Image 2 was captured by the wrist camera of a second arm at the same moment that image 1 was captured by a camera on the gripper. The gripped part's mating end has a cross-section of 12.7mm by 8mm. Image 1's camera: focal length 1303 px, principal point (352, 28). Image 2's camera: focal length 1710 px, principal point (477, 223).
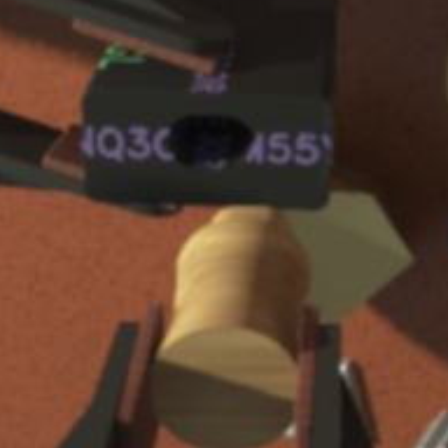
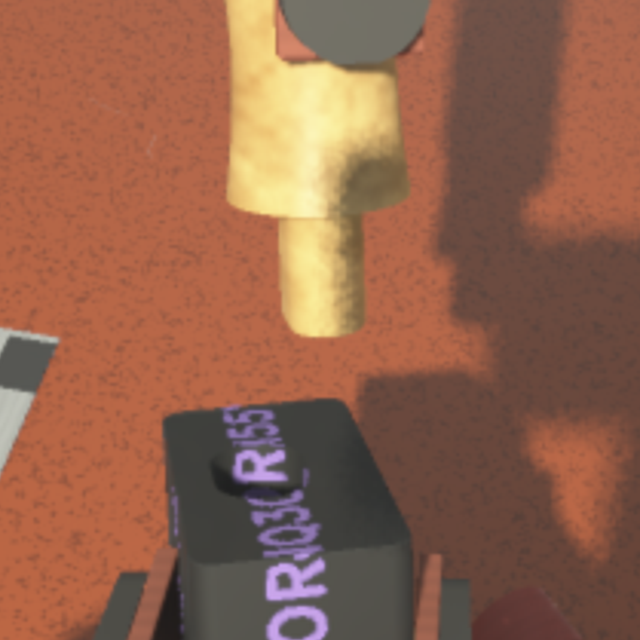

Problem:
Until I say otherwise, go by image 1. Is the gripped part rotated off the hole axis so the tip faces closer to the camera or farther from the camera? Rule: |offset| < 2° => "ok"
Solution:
ok
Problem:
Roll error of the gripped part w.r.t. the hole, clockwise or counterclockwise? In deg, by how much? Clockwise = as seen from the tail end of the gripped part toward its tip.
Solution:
Counterclockwise, 2°
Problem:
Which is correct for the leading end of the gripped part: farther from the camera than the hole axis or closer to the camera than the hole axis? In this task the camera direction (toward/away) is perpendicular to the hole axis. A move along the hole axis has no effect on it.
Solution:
Farther
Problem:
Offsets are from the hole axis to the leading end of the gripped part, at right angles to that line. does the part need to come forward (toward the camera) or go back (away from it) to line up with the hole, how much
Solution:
forward, 7 mm
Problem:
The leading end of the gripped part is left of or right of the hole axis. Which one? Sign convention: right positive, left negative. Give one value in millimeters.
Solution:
9
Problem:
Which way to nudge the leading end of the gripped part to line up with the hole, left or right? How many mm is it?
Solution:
Left, 9 mm
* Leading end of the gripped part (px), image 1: (252, 228)
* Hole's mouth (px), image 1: (210, 142)
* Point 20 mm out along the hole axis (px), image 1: (195, 201)
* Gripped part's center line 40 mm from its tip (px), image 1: (226, 385)
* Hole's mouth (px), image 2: (259, 470)
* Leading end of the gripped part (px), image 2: (323, 319)
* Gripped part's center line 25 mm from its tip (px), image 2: (315, 84)
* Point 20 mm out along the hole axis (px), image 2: (251, 281)
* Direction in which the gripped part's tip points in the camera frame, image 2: [0.01, 0.97, 0.25]
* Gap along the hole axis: 13 mm
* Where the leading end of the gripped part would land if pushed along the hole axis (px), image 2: (327, 435)
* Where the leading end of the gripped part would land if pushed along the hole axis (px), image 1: (258, 189)
